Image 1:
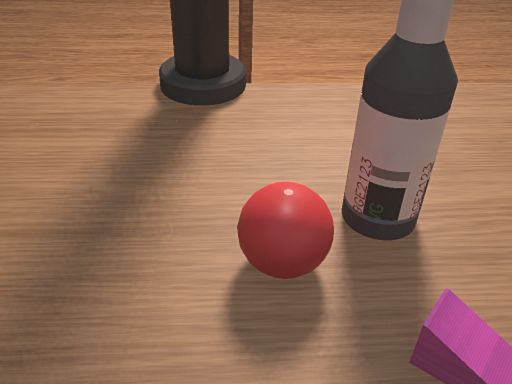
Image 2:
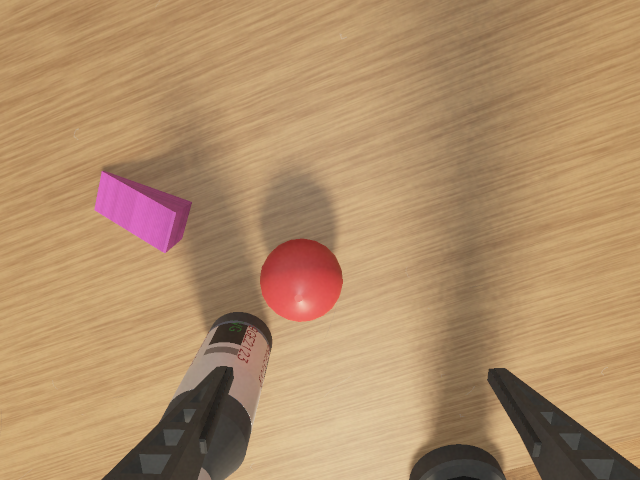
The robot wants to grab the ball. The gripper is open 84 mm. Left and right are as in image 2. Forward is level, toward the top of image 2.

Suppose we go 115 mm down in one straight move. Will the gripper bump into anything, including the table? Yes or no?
No
